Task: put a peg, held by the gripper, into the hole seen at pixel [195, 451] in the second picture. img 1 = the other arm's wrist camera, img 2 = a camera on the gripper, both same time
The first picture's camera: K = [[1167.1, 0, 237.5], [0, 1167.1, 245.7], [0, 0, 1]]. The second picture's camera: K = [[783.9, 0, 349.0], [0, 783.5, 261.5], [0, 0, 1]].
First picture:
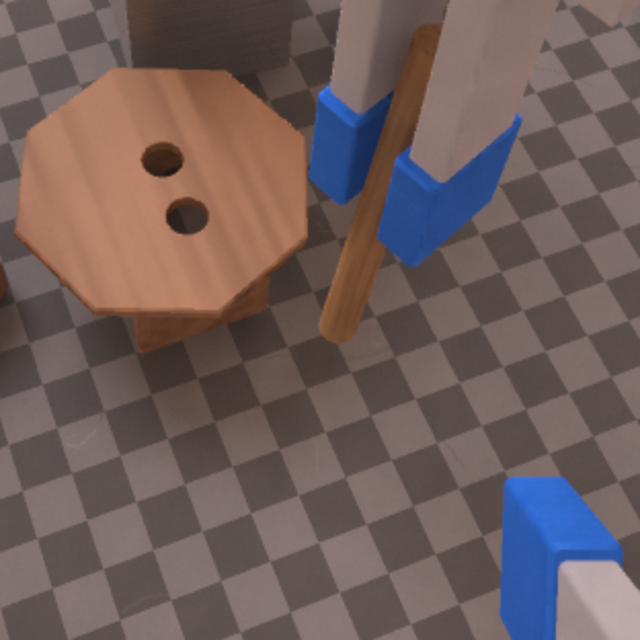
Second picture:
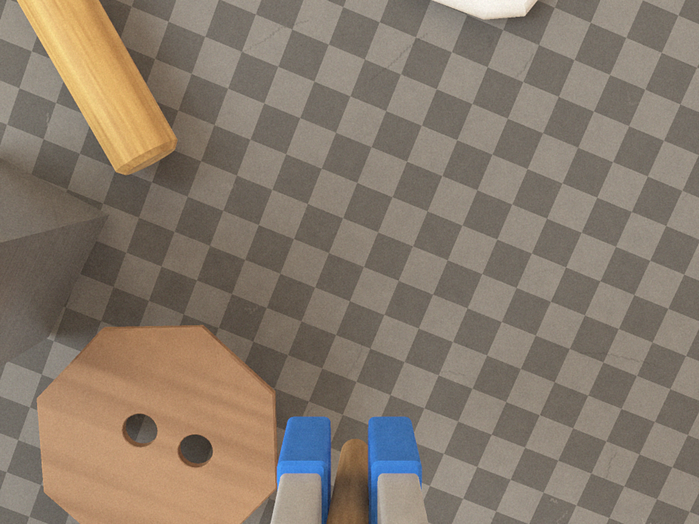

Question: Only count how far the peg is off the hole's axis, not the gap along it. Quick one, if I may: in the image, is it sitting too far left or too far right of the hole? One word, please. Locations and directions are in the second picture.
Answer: right

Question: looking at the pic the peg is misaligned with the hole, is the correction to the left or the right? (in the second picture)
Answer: to the left

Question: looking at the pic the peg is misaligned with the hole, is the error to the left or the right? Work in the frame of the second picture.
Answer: to the right

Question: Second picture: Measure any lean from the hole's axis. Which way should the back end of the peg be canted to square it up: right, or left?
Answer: It should be canted right.

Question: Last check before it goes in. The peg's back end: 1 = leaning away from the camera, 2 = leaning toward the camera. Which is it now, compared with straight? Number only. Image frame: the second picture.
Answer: 2

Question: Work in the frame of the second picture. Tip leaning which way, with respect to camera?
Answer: Away from the camera.

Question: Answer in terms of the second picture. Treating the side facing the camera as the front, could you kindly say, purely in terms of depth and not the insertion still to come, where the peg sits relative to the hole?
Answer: In front of it

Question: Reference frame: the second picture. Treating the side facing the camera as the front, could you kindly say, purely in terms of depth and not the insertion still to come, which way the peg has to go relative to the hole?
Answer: Toward the back
